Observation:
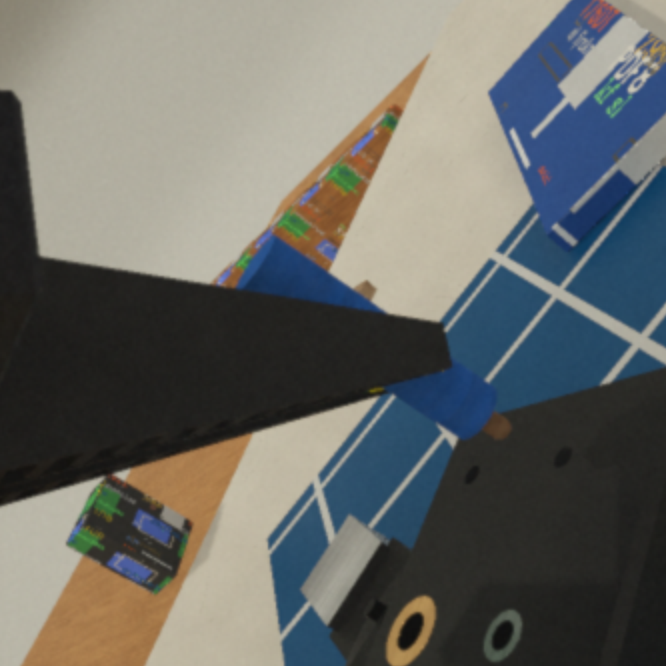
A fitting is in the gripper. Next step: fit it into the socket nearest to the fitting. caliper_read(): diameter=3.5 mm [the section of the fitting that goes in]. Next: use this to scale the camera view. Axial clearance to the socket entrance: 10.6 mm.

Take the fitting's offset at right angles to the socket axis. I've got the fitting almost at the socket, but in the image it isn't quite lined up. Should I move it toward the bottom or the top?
top
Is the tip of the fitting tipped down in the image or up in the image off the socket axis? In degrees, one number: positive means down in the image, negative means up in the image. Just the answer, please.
-2.1
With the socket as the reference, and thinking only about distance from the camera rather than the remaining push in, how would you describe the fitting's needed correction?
Closer to the camera
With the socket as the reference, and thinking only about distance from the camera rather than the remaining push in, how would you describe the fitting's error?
Further from the camera than the target
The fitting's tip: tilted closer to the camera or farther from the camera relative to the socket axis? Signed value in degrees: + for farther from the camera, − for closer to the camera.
0.0
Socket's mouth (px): (562, 457)
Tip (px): (505, 431)
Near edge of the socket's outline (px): (568, 461)
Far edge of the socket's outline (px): (557, 453)
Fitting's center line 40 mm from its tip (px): (299, 292)
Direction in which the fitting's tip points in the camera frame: [0.78, 0.54, 0.32]
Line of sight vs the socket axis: 58.2°
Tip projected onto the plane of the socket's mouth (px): (552, 466)
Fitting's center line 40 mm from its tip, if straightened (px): (304, 284)
